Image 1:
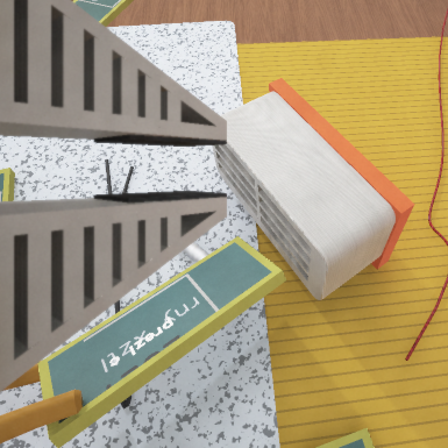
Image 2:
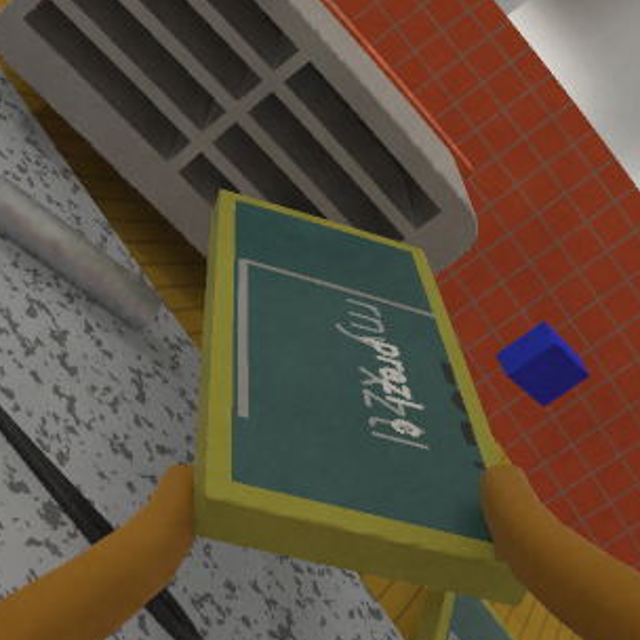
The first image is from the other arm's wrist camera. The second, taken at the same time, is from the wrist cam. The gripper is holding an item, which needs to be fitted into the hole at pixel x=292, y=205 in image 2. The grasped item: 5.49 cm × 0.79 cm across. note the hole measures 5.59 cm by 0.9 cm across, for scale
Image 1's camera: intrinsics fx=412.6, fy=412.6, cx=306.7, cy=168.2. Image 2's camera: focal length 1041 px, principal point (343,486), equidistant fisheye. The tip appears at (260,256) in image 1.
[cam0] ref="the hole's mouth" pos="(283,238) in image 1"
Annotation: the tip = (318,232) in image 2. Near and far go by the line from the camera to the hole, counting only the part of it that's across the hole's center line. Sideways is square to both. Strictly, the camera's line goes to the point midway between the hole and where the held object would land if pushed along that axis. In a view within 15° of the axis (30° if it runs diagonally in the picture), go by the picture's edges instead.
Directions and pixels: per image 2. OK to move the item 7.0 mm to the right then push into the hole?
No. That move goes the wrong way. Tilt the item's rear end 3 degrees to the left, pivoting on its tip. Roll it 30 degrees clockwise, as seen from its rear end. Shift the item 7.0 mm to the left. Then slide it straight in.
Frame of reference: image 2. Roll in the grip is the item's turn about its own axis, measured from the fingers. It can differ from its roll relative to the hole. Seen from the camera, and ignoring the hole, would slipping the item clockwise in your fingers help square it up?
No
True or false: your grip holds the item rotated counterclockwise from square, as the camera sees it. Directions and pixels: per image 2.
False
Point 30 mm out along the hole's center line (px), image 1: (244,263)
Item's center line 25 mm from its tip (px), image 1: (226,279)
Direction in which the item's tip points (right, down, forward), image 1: [0.76, -0.46, 0.45]
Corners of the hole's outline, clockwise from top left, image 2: (211,142), (236,121), (370,265), (345,284)
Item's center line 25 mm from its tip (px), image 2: (325,272)
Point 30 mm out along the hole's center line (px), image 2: (290,247)
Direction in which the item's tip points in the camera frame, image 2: [-0.08, -0.59, 0.80]
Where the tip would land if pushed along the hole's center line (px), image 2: (318,204)
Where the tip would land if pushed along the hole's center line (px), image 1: (287,239)
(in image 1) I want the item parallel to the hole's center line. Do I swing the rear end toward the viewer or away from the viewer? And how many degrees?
3 degrees away
